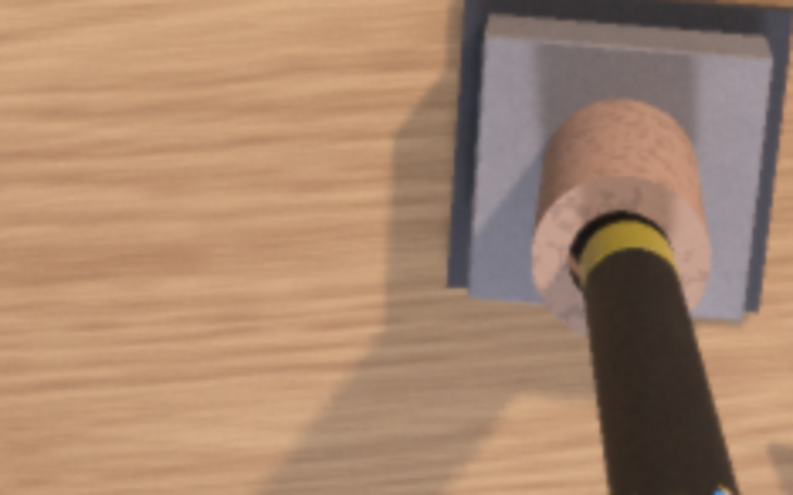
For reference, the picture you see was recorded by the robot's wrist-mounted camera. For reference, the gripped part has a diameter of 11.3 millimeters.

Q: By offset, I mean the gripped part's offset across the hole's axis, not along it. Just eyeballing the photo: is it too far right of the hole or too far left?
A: It's too far right.
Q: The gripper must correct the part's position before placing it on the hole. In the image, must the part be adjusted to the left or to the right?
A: To the left
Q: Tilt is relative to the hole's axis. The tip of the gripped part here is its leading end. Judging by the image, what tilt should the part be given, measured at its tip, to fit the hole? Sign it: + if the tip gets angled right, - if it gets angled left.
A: 4°
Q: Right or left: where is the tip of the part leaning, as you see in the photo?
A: left
